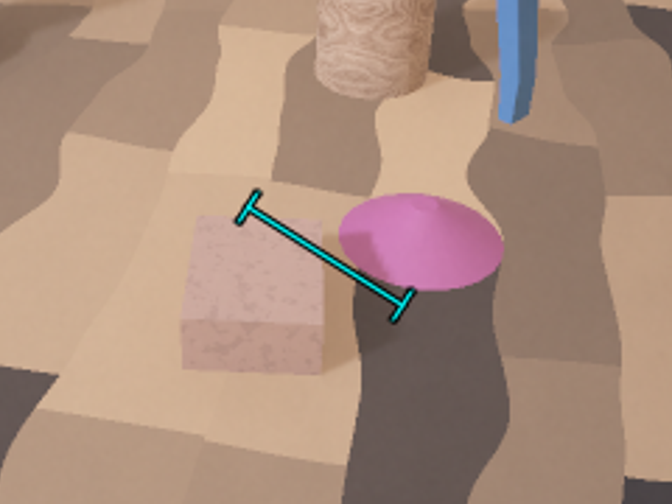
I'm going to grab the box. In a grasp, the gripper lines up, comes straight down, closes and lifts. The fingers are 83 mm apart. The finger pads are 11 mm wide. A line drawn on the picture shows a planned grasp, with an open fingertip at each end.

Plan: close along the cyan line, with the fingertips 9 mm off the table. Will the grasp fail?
Yes.
